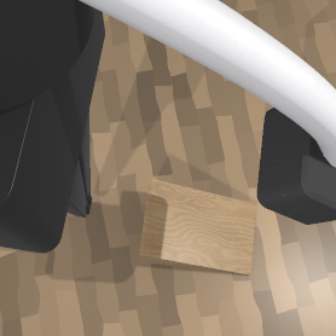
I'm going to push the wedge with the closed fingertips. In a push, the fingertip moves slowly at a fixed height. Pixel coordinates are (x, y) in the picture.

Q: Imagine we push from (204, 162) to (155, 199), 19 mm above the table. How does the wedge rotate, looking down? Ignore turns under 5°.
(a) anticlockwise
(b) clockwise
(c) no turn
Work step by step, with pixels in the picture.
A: In the picture, it goes mostly left.
The center of mass is at (185, 228). Projected to the push's height, it's at (186, 224).
The push's line passes above the center of mass.
Pushing left, above the center of mass, turns it counterclockwise.
Answer: a
